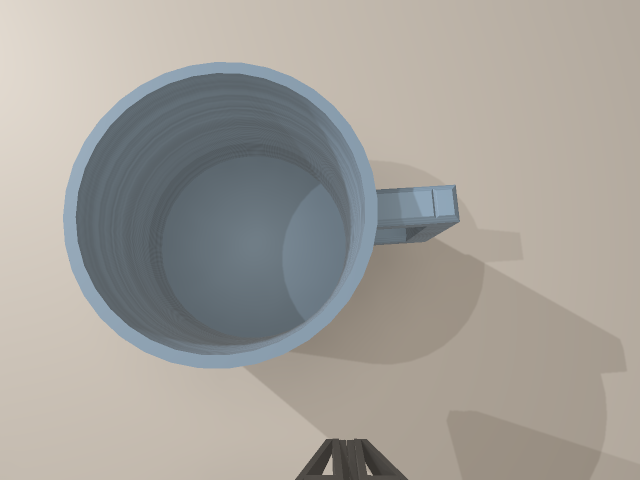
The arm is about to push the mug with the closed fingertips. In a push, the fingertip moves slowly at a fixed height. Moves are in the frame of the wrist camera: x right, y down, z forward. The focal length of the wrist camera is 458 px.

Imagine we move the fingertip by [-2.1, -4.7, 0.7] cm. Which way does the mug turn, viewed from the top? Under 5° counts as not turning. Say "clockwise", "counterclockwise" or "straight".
straight

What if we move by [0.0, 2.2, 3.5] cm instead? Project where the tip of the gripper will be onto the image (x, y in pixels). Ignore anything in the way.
[340, 464]

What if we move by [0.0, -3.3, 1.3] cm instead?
[343, 316]

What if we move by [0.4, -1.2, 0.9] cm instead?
[357, 391]

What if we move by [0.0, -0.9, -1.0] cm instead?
[348, 430]

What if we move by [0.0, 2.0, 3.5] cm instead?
[340, 456]
